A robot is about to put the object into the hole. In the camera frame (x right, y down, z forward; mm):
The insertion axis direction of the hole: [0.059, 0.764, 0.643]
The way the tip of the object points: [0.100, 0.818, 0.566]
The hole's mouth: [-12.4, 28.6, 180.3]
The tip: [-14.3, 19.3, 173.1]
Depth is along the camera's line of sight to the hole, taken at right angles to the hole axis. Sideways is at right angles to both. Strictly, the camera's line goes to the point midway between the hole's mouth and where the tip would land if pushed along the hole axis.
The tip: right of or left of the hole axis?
Left
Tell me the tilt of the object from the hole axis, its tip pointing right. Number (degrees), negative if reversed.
1
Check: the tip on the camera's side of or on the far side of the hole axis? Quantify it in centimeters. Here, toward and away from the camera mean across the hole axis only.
Far side, 0.07 cm
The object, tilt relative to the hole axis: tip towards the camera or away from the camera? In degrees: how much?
Towards, 6°
